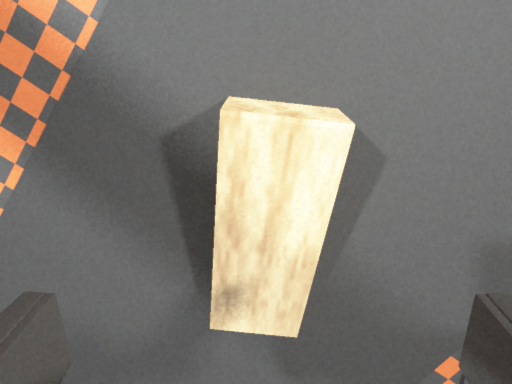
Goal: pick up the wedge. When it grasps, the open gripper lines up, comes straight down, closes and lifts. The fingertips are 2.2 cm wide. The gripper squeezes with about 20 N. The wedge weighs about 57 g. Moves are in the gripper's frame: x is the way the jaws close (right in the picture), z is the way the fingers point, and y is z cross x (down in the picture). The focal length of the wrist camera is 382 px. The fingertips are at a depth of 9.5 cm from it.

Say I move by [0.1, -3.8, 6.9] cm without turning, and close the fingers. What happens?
It's held firmly, and lifts cleanly.
